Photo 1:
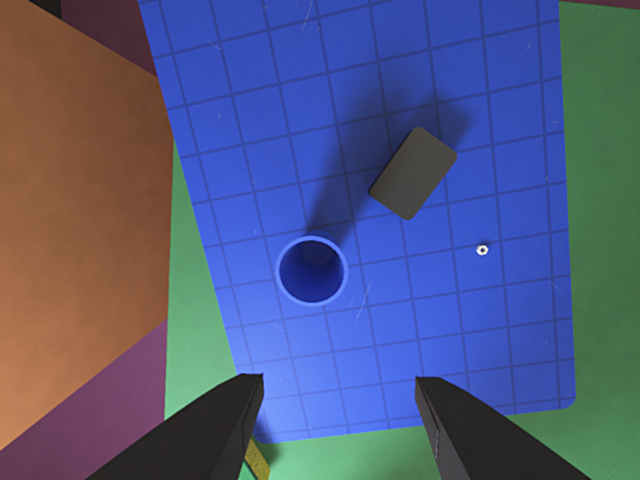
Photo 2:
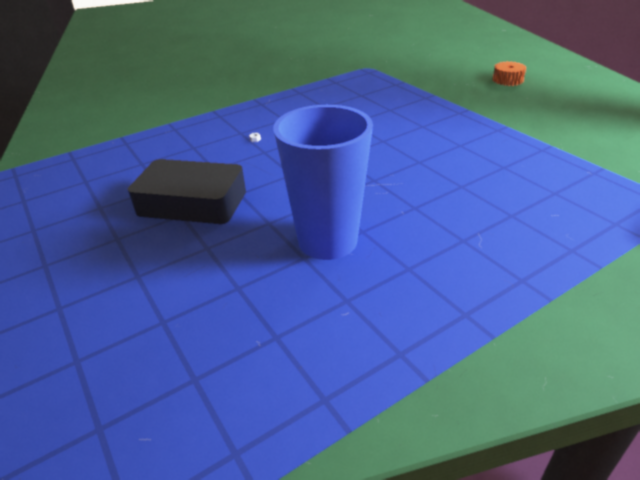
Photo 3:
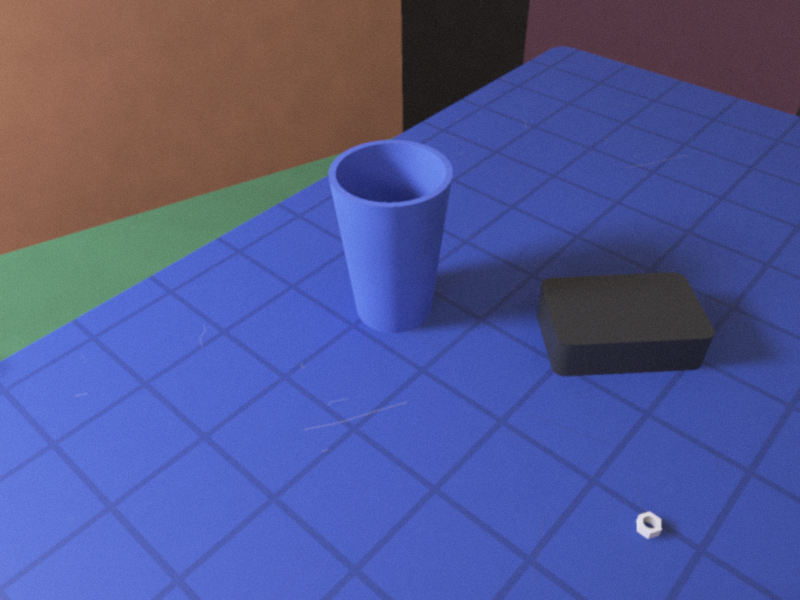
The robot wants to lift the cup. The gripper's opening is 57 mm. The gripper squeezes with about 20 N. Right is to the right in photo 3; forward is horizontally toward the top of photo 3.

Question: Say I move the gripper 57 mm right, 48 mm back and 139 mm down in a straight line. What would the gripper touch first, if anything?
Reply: Nothing
